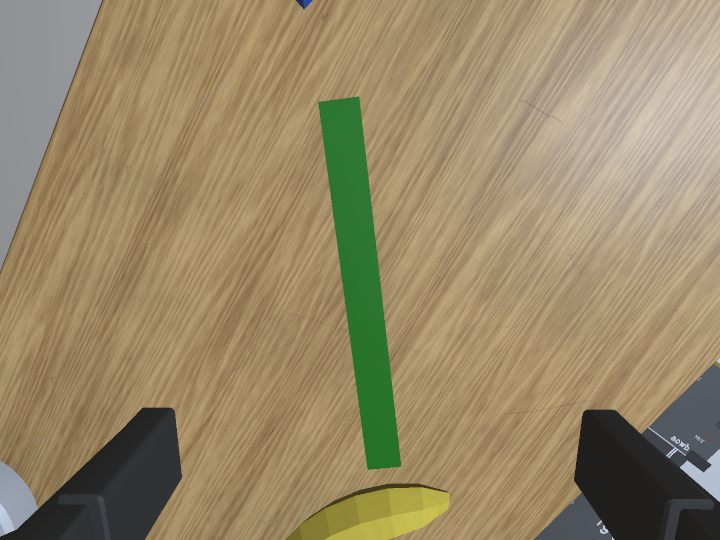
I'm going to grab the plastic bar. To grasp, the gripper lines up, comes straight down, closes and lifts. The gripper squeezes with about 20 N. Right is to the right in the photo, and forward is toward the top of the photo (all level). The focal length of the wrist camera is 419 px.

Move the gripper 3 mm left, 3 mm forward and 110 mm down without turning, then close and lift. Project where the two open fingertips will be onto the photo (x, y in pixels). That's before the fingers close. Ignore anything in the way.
(268, 297) and (458, 298)

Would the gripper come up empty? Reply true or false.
true

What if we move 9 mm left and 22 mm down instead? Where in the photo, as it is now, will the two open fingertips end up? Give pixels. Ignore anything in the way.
(180, 394) and (505, 396)
